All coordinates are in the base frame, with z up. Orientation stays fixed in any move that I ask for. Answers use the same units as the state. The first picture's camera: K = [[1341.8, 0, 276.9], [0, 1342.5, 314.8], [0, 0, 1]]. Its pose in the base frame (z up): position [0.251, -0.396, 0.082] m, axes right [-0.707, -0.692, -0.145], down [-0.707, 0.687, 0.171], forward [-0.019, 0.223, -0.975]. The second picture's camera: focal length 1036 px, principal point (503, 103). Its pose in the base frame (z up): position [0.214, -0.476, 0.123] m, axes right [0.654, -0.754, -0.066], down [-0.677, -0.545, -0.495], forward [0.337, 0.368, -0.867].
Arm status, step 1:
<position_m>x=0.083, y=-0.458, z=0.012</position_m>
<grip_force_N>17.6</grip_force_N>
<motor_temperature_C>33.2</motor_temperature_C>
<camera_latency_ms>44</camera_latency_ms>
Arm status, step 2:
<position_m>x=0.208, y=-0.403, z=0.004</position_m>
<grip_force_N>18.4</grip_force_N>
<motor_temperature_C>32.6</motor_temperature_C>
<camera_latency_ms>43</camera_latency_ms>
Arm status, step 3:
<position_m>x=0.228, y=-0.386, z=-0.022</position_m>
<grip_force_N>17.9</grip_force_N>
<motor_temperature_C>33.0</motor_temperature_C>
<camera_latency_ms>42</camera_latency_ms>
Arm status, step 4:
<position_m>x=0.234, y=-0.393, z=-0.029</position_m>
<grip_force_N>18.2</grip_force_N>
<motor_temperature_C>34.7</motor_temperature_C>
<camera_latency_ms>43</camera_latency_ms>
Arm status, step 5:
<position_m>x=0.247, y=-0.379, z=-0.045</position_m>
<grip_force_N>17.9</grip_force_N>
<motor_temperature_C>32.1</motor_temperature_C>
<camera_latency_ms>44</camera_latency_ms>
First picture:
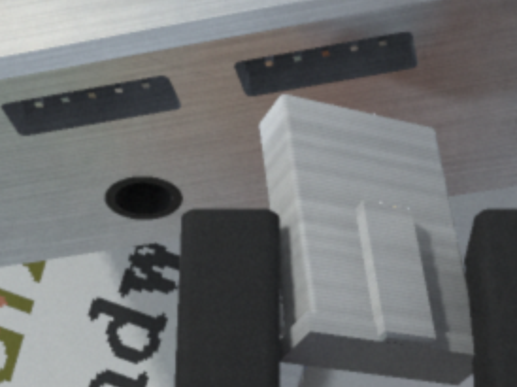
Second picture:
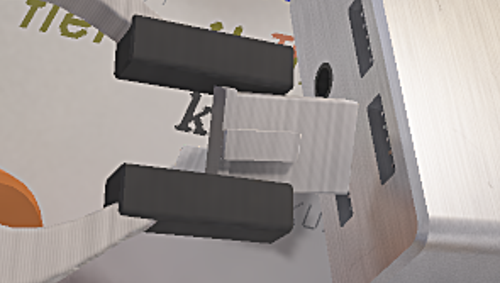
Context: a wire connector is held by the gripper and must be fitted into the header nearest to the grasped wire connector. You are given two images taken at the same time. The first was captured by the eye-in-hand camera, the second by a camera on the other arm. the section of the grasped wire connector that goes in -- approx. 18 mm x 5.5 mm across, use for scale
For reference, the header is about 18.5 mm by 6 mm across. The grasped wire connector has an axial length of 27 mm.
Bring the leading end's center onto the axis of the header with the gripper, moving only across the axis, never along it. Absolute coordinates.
x=0.249, y=-0.378, z=-0.044

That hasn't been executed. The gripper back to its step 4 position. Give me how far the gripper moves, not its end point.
x=-0.013, y=-0.014, z=0.016
